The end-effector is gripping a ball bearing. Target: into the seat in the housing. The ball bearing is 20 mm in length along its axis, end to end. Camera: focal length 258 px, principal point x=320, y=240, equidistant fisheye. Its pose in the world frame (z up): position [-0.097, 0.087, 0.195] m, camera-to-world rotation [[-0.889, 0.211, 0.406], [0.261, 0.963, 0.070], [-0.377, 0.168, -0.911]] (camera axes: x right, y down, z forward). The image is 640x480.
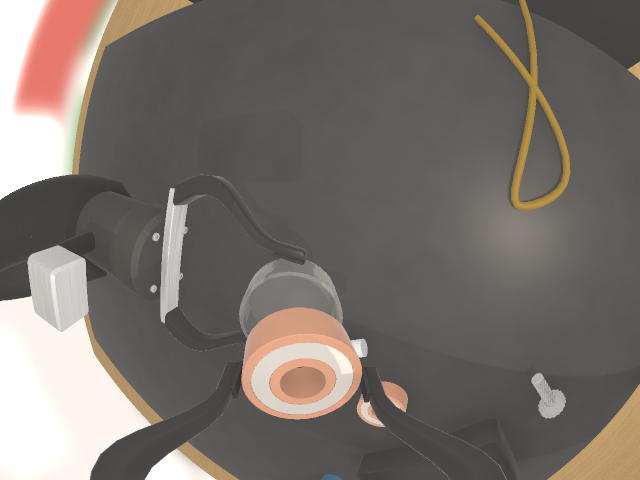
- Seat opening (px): x=290, y=320
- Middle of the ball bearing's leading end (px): x=298, y=353
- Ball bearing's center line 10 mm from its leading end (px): x=300, y=367
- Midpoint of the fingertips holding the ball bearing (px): x=301, y=370
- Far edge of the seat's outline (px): x=290, y=358
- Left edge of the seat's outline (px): x=242, y=318
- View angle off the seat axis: 30.2°
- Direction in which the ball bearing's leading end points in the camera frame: [-0.17, -0.22, 0.96]
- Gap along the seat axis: 16.8 mm
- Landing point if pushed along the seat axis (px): x=297, y=333

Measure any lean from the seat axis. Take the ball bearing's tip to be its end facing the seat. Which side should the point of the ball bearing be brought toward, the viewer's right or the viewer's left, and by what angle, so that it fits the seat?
The viewer's right, 4.8°

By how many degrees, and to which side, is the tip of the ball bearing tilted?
4.8° to the left

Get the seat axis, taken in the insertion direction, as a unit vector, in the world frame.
[0.42, -0.16, -0.89]

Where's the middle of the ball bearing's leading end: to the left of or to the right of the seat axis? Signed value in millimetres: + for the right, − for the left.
+3.5

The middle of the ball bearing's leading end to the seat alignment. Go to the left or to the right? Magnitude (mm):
3.5 mm left

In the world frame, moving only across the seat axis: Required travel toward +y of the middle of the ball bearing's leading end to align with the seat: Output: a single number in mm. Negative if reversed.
-7.9

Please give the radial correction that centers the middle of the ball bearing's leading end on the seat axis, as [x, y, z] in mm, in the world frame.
[0.5, -7.9, 1.6]

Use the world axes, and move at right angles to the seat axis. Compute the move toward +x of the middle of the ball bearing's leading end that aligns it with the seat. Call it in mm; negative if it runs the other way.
+0.5

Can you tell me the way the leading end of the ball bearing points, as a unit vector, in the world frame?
[0.49, -0.18, -0.85]

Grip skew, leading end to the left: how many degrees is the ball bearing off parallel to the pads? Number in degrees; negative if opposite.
+7.1

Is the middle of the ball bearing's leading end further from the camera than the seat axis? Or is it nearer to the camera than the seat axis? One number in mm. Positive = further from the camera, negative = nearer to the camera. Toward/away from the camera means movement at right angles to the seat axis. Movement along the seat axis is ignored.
+7.2

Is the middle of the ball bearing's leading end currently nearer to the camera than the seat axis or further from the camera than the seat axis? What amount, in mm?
7.2 mm further
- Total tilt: 4.8°
